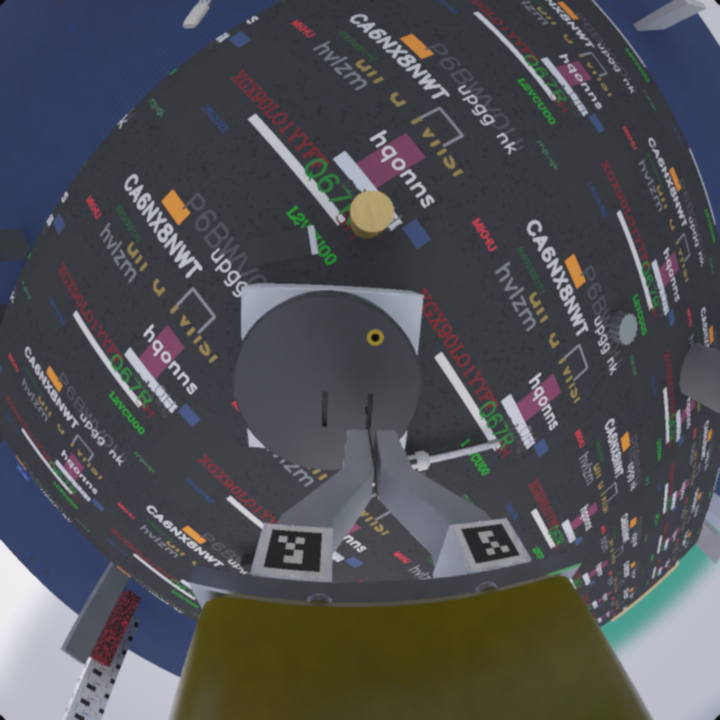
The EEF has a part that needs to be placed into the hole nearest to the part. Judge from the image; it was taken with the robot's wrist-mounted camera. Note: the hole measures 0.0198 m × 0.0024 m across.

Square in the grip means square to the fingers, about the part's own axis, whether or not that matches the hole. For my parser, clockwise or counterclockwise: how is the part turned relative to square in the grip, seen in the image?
counterclockwise

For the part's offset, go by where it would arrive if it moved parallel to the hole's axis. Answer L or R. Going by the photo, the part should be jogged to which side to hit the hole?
R

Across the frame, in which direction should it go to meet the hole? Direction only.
right

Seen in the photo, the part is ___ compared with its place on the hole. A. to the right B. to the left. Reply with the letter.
B

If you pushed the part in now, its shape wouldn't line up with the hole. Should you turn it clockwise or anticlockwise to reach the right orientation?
Turn it clockwise.

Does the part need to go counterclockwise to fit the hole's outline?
No

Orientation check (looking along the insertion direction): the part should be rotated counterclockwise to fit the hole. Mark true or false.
False

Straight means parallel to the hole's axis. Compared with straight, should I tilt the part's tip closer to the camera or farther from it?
Farther from the camera.
